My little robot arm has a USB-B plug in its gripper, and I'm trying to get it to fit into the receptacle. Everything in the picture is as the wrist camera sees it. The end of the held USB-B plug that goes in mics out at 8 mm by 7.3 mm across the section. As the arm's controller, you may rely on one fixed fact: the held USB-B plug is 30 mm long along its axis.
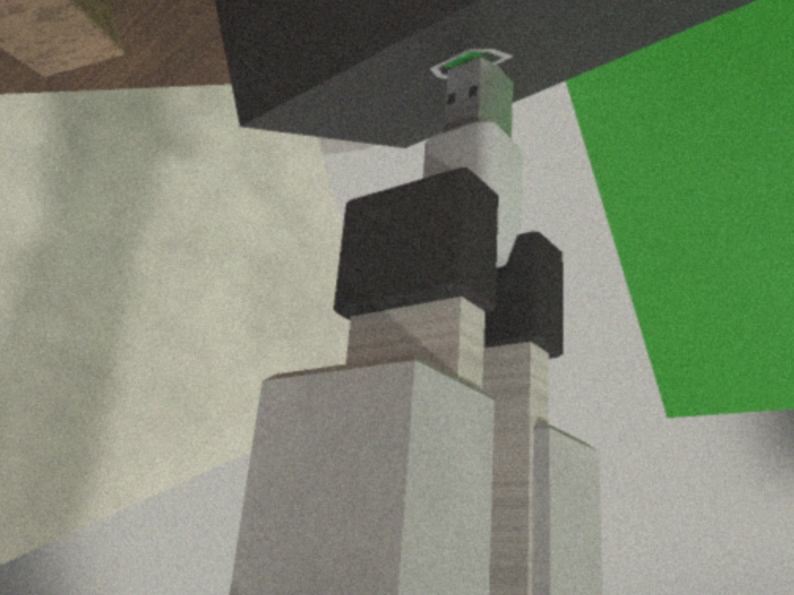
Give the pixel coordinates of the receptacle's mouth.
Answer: (467, 64)
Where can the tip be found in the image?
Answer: (476, 76)
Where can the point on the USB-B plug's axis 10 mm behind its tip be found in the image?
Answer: (474, 133)
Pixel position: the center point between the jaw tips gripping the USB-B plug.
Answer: (458, 227)
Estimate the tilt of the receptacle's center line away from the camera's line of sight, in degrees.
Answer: 70.6
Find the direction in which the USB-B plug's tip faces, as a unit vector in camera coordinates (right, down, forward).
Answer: [0.08, -0.91, 0.40]
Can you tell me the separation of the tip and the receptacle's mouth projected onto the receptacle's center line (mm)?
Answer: 2
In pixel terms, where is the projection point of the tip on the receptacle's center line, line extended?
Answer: (470, 74)
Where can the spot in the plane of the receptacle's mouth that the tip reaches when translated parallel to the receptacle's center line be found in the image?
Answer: (474, 65)
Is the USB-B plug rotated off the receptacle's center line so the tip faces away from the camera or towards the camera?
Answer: away
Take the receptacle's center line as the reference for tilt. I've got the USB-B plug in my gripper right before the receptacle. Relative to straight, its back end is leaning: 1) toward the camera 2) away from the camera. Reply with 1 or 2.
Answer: 1
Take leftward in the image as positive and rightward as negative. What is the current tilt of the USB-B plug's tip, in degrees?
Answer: -12.6°
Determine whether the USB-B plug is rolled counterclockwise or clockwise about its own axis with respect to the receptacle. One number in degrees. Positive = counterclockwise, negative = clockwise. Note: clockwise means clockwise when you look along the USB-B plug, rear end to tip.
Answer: -4.2
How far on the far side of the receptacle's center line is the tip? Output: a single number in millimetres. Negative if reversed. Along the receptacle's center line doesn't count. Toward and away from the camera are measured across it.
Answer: +1
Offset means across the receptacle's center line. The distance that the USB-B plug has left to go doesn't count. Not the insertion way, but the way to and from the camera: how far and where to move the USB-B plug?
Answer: 1 mm closer to the camera
